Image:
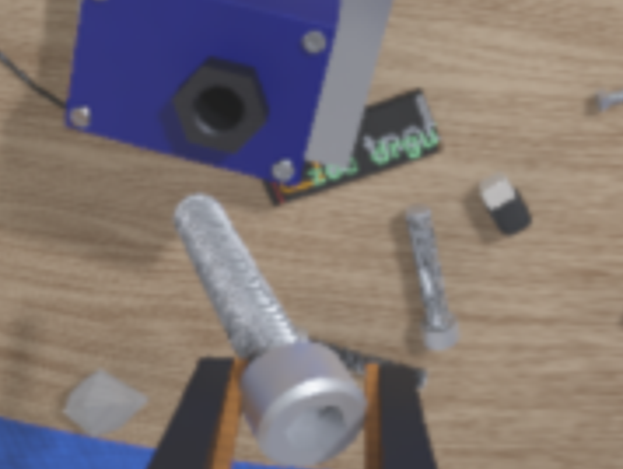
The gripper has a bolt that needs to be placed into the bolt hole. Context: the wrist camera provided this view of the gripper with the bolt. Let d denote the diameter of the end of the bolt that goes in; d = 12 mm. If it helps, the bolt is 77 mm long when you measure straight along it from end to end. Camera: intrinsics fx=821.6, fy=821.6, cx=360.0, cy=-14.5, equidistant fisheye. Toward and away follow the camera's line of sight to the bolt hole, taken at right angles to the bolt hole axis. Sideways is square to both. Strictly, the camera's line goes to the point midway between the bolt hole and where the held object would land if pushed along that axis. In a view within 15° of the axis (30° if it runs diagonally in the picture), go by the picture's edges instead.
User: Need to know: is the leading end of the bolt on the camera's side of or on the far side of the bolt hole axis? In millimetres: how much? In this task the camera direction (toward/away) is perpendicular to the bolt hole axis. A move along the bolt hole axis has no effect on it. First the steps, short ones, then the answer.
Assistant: Tip at [197, 215], bolt hole at [218, 110]
Gap along the axis ≈ 44.9 mm
Pushed straight in, it lands at [227, 139]
Its miss has a component of 22.9 px away from the camera
Scale that way ≈ 3.2 px/mm
Offset = 22.9 / 3.2 = 7.2 mm
Final answer: 7.2 mm to the far side
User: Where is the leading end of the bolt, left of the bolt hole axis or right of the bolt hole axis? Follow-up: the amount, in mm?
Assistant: 5.2 mm right
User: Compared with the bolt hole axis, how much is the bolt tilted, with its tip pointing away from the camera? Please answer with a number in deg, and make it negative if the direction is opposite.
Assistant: 11
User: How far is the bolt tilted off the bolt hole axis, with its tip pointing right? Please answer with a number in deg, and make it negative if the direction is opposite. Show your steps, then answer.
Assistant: Tip at [197, 215]
50 mm back along its center line: [262, 335]
If it were straight, that would be at [148, 346]
The difference has a component of 101.5 px right
At about 5.51 px/mm, that's 101.5 / 5.51 = 18.4 mm
Its tail end leans asin(18.4 / 50) = 22° that way, so its tip points left
Final answer: -22
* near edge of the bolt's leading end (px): [204, 194]
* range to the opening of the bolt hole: 23.2 cm
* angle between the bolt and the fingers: 24°
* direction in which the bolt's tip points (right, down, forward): [-0.40, -0.20, 0.89]
